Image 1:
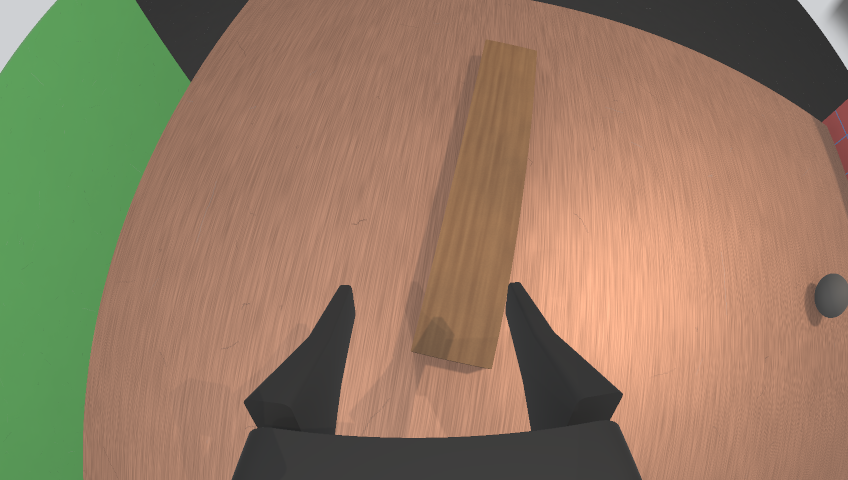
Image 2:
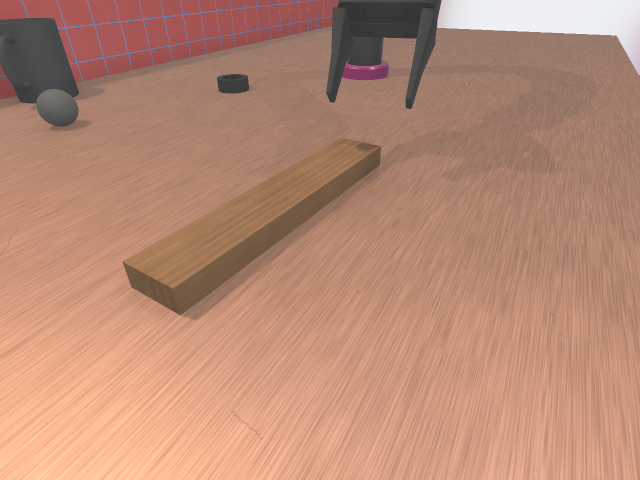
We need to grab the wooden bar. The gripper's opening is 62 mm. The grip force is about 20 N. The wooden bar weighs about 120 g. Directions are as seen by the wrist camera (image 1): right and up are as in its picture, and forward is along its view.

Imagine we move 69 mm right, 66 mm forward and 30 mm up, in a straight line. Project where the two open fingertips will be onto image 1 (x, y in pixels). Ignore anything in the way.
(493, 231) and (588, 229)

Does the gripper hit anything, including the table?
Yes.

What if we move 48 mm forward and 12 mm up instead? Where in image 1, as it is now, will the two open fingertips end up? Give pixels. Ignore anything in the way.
(370, 263) and (486, 261)
